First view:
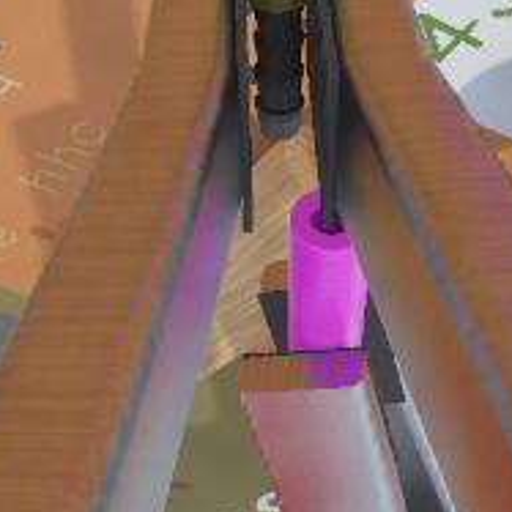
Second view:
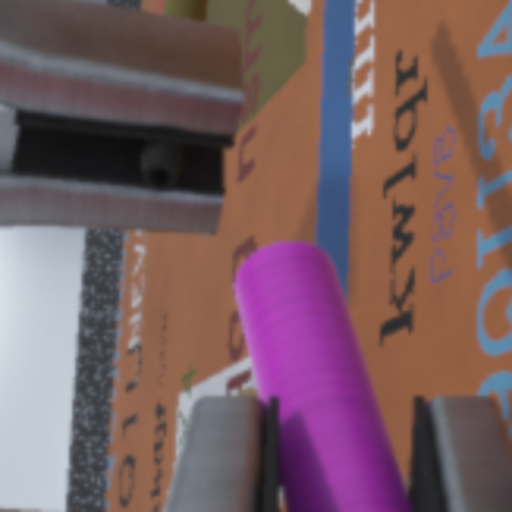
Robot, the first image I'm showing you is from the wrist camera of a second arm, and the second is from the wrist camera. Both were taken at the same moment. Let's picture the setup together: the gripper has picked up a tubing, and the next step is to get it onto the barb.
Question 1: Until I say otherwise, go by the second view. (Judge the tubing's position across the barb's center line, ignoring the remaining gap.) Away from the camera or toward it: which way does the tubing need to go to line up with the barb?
away
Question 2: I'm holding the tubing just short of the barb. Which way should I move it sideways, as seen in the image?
Left.
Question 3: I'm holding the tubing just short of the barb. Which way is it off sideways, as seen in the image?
Right.
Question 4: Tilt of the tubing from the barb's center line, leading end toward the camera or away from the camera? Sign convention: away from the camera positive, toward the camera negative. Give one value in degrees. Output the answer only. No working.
-1
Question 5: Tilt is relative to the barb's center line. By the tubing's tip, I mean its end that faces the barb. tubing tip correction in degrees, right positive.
11
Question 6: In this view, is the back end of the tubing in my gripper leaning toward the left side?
No
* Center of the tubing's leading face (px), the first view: (331, 217)
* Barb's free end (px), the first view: (279, 129)
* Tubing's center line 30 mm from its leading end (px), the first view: (325, 330)
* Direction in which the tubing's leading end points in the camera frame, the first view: [-0.04, -0.77, -0.63]
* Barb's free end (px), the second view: (159, 177)
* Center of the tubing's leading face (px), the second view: (284, 279)
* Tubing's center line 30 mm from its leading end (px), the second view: (338, 472)
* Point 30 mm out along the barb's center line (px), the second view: (139, 322)
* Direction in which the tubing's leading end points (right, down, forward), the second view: [-0.16, -0.70, 0.69]
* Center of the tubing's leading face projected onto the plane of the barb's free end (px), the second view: (286, 147)
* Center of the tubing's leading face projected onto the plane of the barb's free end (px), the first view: (334, 53)
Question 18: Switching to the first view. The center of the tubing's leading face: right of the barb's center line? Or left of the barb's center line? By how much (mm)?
Right, 6.6 mm
